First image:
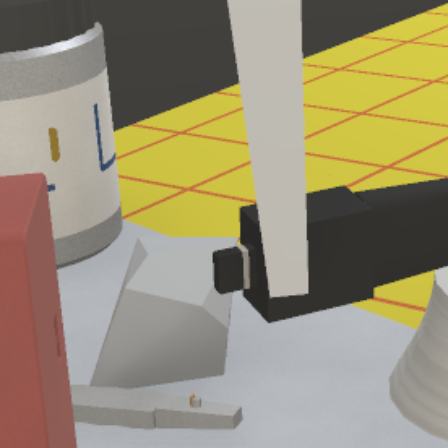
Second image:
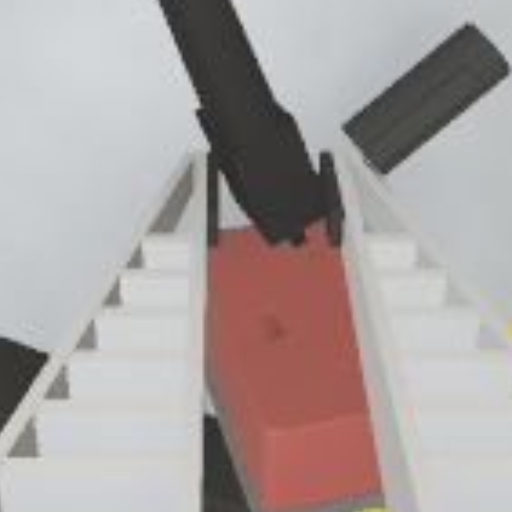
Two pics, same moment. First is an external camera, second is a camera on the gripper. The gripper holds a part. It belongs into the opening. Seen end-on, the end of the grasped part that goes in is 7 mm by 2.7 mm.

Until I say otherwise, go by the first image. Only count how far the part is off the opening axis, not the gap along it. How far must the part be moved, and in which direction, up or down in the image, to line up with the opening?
8 mm down
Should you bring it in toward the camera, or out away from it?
Out away from it
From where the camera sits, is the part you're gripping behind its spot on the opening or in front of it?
In front
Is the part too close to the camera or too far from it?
Too close
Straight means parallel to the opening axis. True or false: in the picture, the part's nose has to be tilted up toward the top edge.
True
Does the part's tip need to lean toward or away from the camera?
It needs to lean away from the camera.
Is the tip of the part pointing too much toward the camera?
Yes
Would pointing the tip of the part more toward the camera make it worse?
Yes
